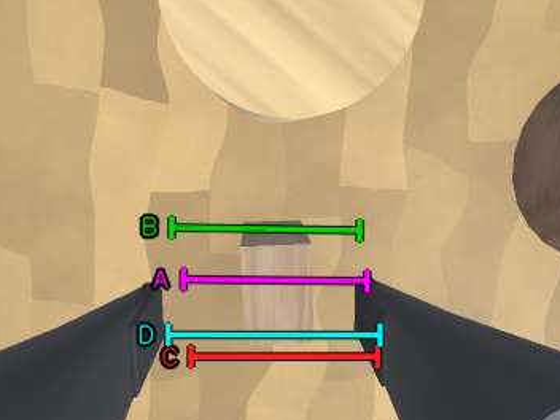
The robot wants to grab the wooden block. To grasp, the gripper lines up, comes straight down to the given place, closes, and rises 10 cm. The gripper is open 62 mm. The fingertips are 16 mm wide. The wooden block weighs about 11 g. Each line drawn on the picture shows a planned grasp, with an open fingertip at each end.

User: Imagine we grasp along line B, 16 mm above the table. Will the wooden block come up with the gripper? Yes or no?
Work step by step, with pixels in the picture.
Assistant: Open fingertips: (171, 227) and (359, 230)
Way in: clear.
The fingers overlap it by 13 mm from their tips.
Width at the pads: 21 mm
Once gripped, the pads press on it head-on.
Weight: about 11 g
Center of mass: (275, 276), 14 mm horizontally from the middle of where it's gripped
The pads can hold that.
Answer: Yes
